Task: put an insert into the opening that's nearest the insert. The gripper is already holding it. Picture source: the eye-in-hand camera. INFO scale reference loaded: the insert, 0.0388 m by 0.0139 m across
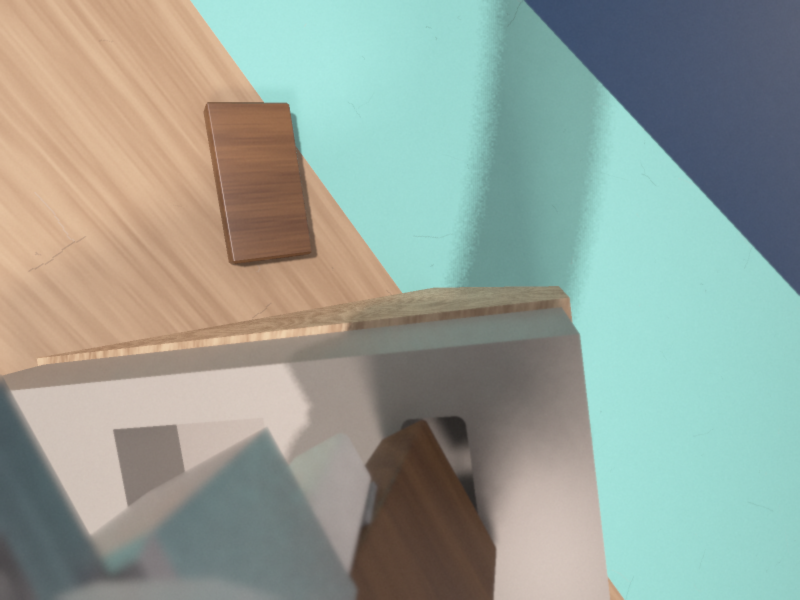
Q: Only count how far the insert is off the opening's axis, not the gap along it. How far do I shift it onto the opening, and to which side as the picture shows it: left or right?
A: 1.1 mm to the right
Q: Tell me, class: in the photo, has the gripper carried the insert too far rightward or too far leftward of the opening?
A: It has carried it too far leftward.
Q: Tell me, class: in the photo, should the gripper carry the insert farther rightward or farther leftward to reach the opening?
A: It should carry it farther rightward.
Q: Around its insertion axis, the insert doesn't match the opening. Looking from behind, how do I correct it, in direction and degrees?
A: Clockwise by 21°
